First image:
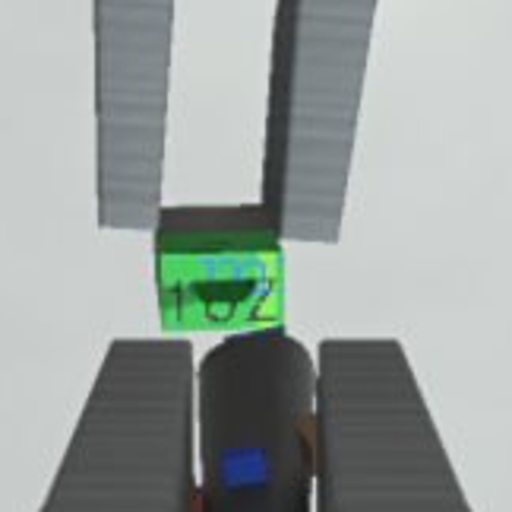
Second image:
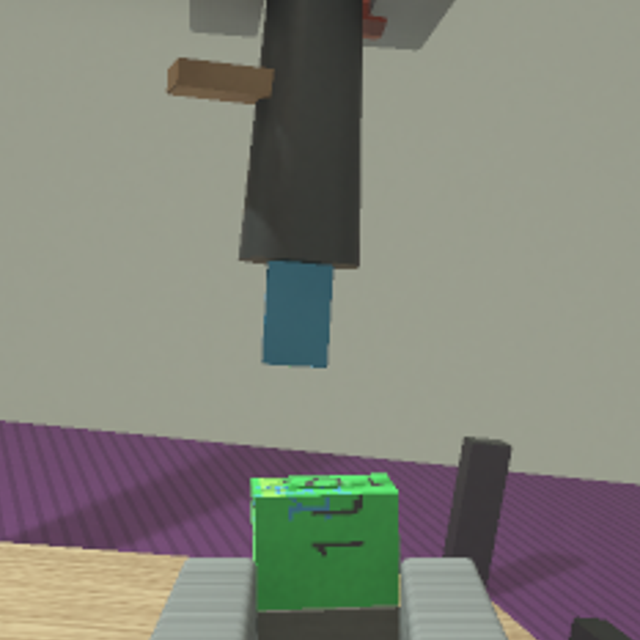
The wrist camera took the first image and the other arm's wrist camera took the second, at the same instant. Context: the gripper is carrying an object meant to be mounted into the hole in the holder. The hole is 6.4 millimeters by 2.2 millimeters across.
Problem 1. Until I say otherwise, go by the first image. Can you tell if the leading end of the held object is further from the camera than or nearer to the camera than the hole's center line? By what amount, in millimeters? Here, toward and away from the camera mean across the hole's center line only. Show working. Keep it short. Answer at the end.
The first image: leading end at (256, 337), hole at (223, 292)
The second image: leading end at (292, 366), hole at (322, 485)
Let g be the gap along the axis, d the offset away from the first image's camera, and s the offset to the right in the first image
s ≈ 1.6 mm
In the first image it looks 4.7 mm out along the axis: 0.25 g + 0.97 d - 0.02 s = 4.7
In the second image it looks 10.0 mm out along the axis: 0.98 g + 0.2 d - 0.08 s = 10.0
Solving: g = 9.9 mm, d = 2.3 mm
Answer: Further, 2.3 mm

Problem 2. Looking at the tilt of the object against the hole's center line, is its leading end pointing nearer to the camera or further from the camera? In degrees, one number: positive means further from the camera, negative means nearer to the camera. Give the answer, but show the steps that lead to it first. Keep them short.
Leading end at (256, 337)
20 mm back along its center line: (256, 439)
If it were straight, that would be at (279, 407)
The difference has a component of 24.8 px further from the camera
At about 12.25 px/mm, that's 24.8 / 12.25 = 2.0 mm
Its tail end leans asin(2.0 / 20) = 6° that way, so its leading end points nearer to the camera
Answer: -6

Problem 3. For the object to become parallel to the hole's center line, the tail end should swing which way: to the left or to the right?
Right

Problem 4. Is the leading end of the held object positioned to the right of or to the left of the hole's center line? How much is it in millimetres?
Right, 1.6 mm

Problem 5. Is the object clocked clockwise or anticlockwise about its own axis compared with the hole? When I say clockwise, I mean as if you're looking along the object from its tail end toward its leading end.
Anticlockwise

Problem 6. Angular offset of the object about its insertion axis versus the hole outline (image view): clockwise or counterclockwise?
counterclockwise
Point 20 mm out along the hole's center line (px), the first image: (240, 350)
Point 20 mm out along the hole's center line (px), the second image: (318, 244)
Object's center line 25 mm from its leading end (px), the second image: (311, 64)
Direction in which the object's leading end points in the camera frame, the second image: [-0.06, 1.00, 0.04]
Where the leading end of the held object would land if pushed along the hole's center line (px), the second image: (294, 481)
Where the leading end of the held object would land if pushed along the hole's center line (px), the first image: (246, 309)
